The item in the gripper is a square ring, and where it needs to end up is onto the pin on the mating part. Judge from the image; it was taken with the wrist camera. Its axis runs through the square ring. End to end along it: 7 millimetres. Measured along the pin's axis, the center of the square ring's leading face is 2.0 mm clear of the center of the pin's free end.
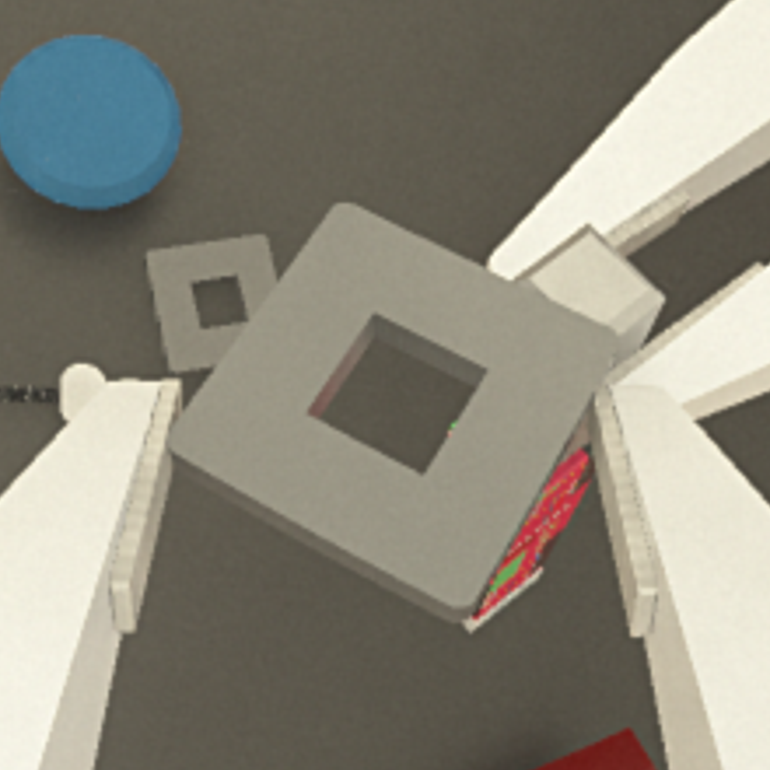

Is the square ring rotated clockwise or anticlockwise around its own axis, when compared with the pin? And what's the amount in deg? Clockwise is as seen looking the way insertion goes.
anticlockwise, 20°
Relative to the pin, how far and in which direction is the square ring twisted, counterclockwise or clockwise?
It's twisted 20° counterclockwise.
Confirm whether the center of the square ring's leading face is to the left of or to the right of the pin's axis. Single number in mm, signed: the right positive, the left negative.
-19.7
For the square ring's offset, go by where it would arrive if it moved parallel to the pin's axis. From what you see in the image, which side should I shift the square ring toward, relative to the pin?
The right
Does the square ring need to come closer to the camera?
No.
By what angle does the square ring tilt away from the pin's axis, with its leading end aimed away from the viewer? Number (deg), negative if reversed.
-1
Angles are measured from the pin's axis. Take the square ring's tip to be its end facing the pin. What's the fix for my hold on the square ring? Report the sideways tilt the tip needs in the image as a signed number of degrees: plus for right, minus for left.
-3°
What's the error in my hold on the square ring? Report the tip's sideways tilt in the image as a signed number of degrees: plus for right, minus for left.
3°
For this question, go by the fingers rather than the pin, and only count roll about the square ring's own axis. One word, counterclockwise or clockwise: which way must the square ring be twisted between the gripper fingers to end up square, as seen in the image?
counterclockwise
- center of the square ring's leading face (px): (397, 414)
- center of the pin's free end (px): (589, 284)
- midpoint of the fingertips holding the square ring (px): (385, 405)
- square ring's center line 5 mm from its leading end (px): (397, 397)
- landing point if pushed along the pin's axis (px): (396, 419)
